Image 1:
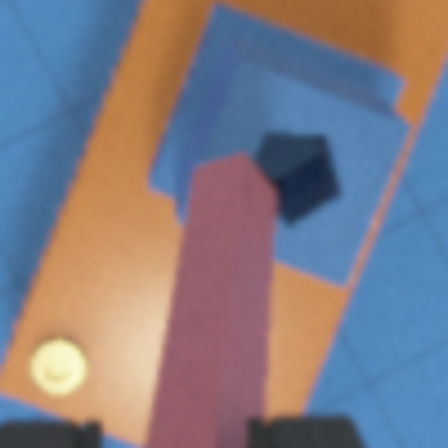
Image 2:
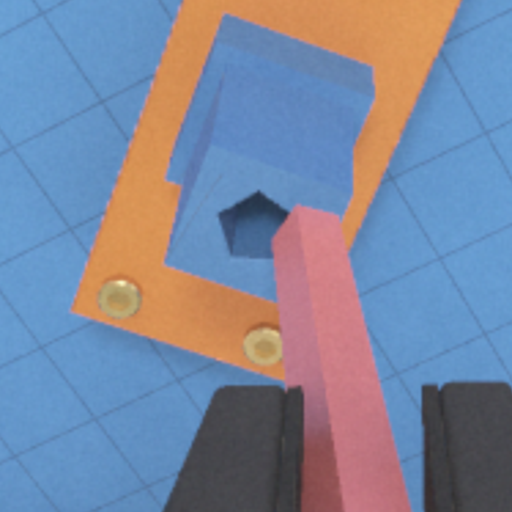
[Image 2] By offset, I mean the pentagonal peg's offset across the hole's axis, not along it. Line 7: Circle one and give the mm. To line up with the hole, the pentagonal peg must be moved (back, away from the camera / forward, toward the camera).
Back, away from the camera, 1.4 mm
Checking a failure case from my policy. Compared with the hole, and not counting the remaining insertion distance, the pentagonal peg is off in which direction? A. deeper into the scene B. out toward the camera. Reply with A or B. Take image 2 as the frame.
B
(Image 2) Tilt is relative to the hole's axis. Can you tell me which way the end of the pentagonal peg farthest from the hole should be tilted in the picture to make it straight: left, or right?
Left
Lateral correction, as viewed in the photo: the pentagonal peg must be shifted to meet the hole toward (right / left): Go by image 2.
Left
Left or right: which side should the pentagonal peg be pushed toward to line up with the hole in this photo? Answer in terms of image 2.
left
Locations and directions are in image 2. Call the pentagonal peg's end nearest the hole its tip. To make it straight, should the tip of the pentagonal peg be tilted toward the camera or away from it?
The tip should be tilted 11° toward the camera.
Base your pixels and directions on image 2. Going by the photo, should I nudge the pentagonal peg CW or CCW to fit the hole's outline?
Nudge it 23° CW.
